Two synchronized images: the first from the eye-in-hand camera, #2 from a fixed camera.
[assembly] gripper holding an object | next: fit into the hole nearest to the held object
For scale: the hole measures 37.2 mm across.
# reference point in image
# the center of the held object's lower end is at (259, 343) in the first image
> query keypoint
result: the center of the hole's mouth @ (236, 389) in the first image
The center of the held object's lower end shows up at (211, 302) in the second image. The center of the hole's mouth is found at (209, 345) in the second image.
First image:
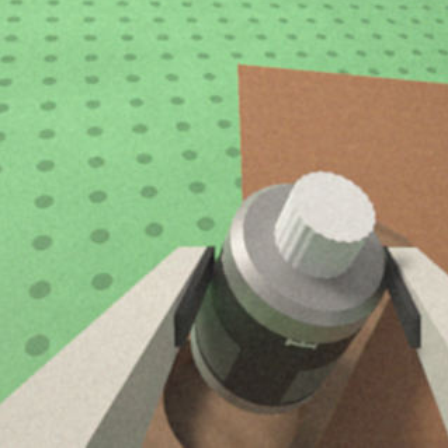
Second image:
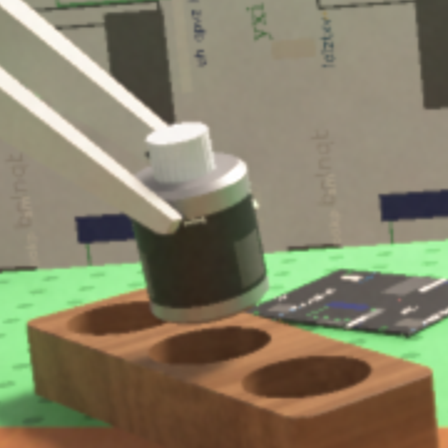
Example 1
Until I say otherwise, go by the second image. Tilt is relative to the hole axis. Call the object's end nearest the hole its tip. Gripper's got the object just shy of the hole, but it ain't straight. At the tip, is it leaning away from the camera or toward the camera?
Away
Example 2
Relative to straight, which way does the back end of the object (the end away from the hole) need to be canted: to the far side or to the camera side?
Far side
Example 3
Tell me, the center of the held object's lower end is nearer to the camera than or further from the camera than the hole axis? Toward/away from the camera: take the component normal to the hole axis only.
nearer
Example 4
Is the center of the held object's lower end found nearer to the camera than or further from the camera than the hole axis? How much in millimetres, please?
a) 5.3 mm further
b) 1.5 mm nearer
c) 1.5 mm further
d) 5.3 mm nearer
d
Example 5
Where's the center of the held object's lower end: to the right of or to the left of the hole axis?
right
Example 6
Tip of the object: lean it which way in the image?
Left
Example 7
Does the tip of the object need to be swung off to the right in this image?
No.
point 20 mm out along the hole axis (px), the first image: (246, 346)
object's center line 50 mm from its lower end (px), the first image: (327, 216)
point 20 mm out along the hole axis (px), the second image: (202, 281)
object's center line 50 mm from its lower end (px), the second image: (179, 145)
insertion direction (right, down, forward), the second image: [0.08, 0.98, 0.18]
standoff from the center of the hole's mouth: 14.8 mm
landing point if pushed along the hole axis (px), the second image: (217, 349)
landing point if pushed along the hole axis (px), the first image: (251, 374)
